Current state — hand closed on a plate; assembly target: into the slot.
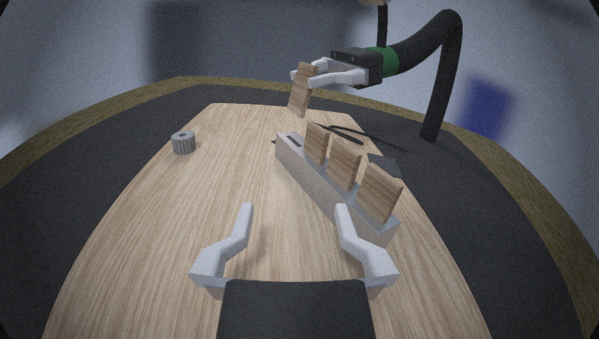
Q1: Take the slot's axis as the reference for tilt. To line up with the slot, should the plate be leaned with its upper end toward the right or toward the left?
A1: Its upper end should be leaned toward the left.
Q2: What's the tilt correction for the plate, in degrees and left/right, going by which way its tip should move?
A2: 8° right
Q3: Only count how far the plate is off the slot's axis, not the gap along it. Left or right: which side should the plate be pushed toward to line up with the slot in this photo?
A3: right
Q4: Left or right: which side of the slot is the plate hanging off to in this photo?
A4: left
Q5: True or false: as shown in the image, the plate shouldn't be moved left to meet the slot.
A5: True
